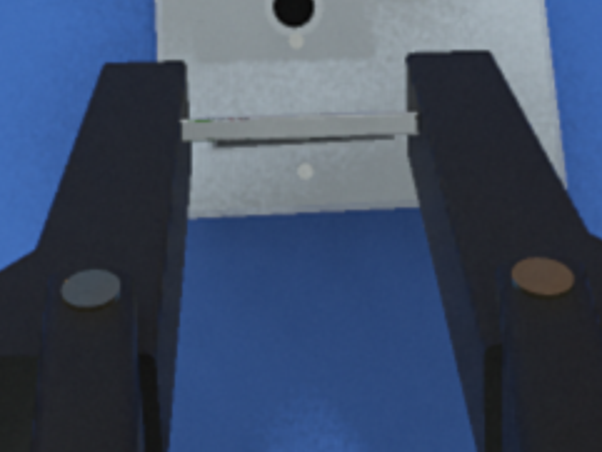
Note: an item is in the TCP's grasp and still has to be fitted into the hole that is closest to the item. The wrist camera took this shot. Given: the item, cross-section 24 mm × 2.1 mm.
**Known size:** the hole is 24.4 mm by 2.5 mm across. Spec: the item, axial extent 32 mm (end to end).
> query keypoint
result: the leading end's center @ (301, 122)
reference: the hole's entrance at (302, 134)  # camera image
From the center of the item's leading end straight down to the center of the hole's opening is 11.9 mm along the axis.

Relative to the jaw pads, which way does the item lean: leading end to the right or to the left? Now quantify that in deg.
Right, 2°

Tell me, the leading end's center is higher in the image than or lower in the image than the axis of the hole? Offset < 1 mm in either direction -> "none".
Higher

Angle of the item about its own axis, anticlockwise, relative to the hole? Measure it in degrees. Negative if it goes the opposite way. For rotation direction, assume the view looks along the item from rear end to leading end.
-1

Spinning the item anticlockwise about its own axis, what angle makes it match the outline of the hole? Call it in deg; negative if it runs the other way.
1
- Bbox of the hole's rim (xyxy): [211, 119, 395, 149]
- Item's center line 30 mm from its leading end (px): (298, 127)
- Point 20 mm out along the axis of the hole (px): (304, 139)
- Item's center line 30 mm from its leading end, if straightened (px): (303, 127)
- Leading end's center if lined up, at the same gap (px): (303, 137)
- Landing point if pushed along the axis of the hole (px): (300, 120)
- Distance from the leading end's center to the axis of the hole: 2 mm
